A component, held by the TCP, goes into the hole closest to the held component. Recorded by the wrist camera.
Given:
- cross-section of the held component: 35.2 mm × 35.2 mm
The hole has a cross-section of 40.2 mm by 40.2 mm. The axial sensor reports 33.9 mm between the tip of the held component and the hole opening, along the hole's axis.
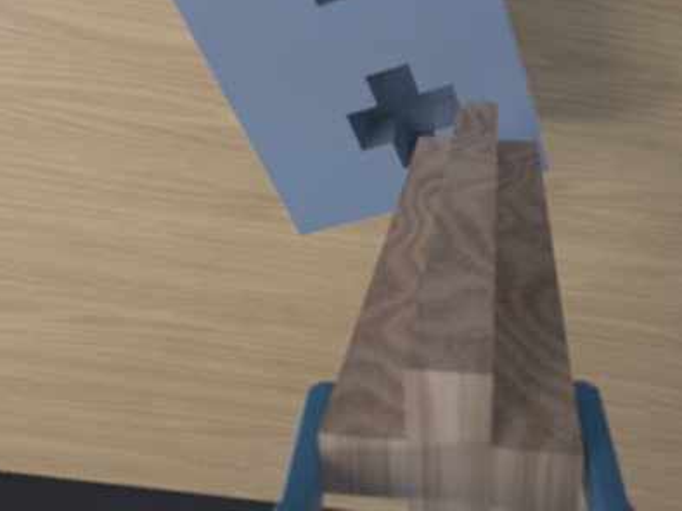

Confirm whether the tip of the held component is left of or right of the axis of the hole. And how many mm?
right, 24.1 mm
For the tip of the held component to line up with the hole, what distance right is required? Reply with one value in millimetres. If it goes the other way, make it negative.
-24.1
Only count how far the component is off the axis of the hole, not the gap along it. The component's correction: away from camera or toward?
Away from the camera.
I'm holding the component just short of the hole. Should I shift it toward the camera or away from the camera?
I should shift it away from the camera.
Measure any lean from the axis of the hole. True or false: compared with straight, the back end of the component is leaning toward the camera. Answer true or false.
true
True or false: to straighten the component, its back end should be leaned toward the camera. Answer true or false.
false
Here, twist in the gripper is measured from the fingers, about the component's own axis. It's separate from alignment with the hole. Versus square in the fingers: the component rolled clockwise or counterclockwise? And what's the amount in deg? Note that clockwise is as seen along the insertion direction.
clockwise, 0.3 deg
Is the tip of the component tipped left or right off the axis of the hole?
right
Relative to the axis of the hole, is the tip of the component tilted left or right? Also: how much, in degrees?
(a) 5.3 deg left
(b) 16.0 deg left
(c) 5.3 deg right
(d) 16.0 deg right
c
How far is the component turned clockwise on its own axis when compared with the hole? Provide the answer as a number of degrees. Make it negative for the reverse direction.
+17.2
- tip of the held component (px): (478, 155)
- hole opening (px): (405, 118)
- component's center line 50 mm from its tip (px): (469, 250)
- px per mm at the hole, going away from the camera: 2.5
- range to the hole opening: 20.9 cm
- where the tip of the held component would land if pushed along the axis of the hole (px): (473, 104)
